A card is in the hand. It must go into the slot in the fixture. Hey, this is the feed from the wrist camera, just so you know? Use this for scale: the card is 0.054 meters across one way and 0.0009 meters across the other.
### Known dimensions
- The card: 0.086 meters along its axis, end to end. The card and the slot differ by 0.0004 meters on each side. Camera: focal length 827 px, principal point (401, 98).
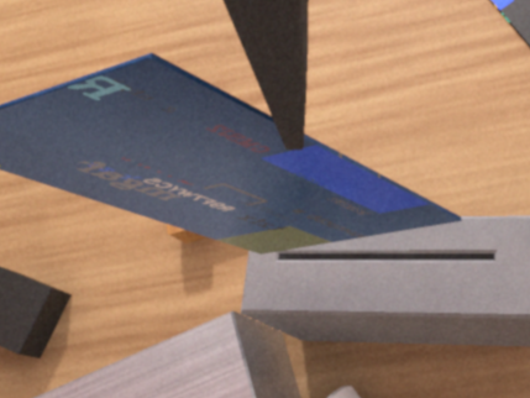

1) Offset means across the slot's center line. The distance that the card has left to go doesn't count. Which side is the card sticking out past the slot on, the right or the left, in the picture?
left
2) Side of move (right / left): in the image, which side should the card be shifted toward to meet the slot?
Right
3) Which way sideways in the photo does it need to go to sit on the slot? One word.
right
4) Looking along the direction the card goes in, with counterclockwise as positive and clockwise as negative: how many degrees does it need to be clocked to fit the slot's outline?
-3°
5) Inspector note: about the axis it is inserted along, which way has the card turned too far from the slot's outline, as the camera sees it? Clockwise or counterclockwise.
counterclockwise
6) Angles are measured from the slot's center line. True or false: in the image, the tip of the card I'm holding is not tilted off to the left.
True
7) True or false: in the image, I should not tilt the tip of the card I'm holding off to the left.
False
